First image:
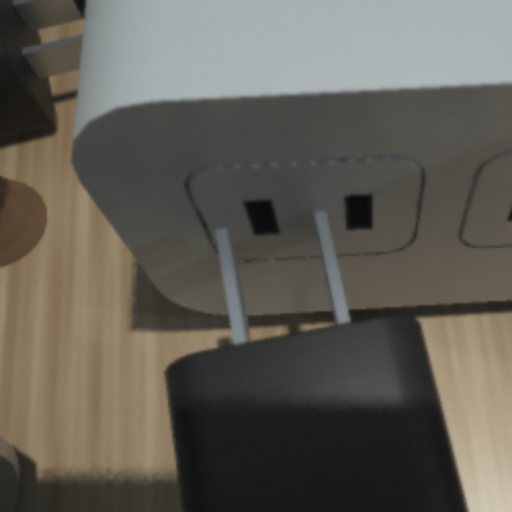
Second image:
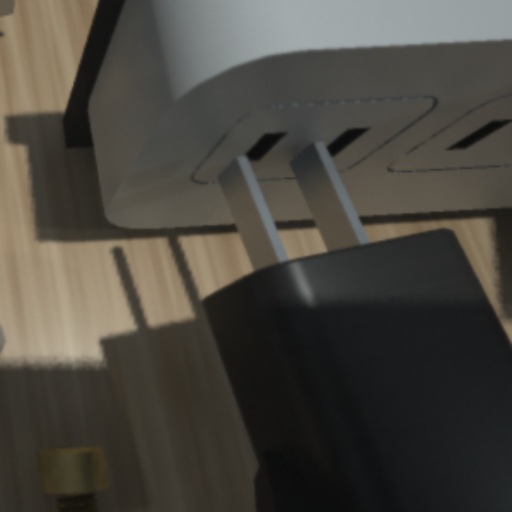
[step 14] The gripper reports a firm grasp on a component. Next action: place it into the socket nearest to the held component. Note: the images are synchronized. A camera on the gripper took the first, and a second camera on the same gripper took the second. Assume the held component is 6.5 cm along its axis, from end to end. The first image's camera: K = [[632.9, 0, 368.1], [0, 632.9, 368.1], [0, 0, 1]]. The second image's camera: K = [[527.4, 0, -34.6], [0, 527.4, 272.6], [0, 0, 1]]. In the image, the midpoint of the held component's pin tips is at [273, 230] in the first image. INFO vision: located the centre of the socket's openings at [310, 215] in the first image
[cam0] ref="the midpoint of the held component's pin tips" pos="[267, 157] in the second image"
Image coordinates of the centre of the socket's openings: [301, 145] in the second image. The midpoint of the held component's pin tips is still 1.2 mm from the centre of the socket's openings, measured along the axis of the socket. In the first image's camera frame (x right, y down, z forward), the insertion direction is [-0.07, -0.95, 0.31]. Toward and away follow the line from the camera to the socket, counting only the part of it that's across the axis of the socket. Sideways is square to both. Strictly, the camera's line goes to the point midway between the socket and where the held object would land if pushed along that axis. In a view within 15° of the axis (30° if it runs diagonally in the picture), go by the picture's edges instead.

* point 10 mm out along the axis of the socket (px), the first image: [313, 284]
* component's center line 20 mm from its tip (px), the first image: [300, 371]
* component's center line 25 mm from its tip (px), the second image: [331, 307]
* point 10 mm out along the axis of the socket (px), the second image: [318, 203]
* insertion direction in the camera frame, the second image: [-0.07, -0.95, 0.31]
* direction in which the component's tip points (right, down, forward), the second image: [-0.21, -0.94, 0.28]
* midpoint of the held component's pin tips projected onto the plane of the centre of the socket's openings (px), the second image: [265, 150]
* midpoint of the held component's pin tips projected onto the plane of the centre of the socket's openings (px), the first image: [273, 222]
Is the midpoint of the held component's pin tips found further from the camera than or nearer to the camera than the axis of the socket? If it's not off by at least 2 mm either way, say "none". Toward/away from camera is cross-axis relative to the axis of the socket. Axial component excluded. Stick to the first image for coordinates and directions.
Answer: none
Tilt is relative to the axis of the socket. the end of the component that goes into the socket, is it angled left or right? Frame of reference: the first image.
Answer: left
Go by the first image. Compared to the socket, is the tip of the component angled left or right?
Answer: Left.
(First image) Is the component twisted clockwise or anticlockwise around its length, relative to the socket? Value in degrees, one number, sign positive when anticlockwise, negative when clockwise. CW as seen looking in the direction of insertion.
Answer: -1
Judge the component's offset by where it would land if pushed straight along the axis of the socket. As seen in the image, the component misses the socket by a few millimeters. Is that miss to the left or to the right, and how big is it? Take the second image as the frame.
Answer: To the left, 4.7 mm
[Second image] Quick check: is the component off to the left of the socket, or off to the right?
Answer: It's off to the left.
